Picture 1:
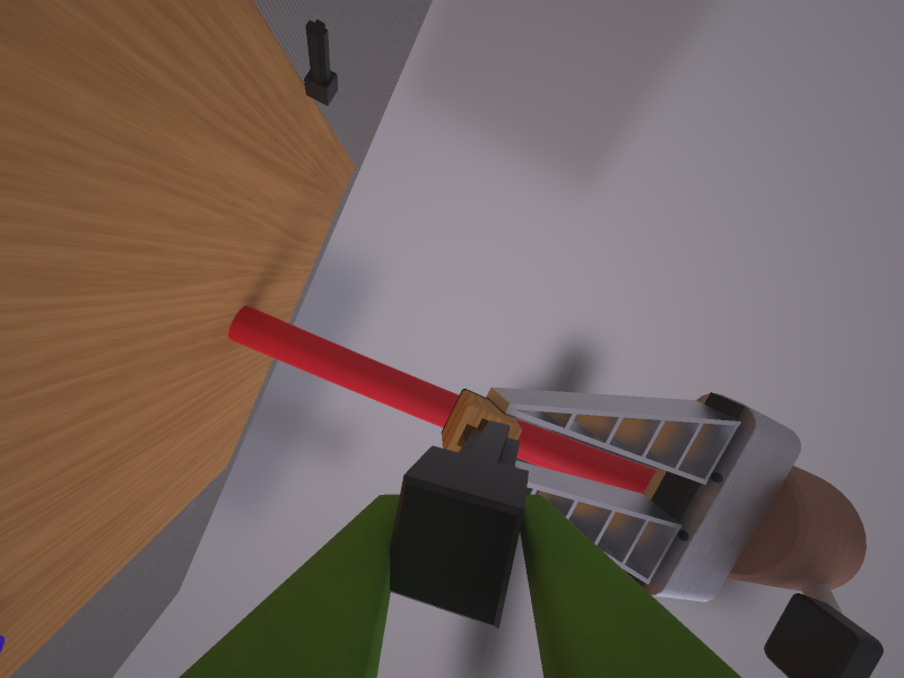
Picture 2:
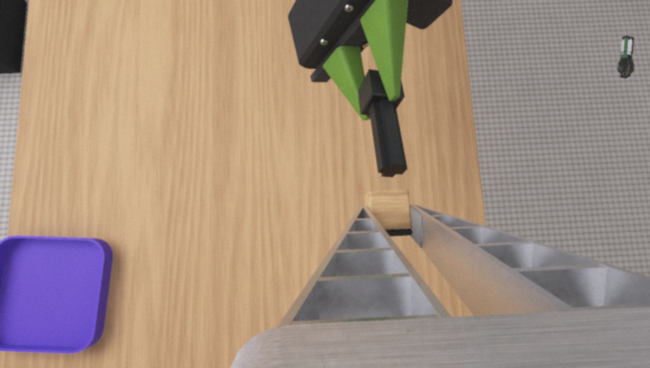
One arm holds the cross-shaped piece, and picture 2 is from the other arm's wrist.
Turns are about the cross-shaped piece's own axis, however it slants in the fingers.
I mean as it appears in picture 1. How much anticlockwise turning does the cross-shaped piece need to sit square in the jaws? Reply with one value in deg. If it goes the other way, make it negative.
11
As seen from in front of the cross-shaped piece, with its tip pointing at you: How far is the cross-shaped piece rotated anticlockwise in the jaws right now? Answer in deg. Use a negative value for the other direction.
11
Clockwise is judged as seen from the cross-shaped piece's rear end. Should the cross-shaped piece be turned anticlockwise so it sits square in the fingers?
yes
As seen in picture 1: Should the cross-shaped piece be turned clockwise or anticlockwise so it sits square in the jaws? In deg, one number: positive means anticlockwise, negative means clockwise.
11
